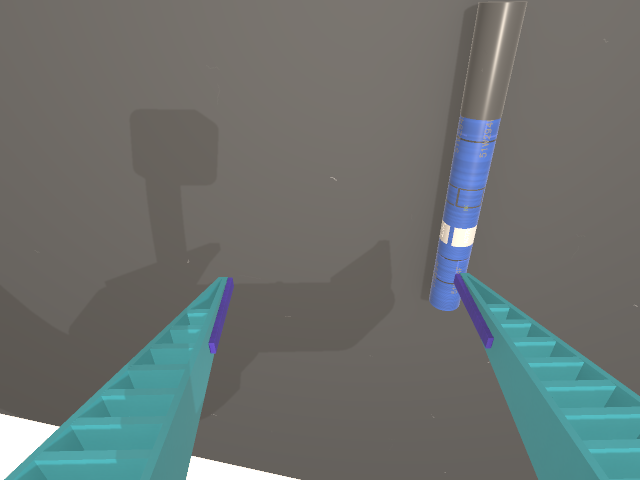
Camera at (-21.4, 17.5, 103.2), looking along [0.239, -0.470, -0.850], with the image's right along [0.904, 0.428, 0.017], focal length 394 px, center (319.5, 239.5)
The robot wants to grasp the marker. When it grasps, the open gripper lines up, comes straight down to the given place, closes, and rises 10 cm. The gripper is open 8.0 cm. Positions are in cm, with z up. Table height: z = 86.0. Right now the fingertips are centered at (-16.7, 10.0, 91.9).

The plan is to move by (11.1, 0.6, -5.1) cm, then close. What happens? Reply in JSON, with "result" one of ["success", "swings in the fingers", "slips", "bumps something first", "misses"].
{"result": "bumps something first"}

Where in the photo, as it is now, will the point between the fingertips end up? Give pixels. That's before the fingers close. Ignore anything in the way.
(528, 281)

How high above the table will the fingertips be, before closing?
0.8 cm

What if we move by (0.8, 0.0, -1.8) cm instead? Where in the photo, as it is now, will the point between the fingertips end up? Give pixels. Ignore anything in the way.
(358, 258)

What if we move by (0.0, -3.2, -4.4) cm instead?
(308, 272)
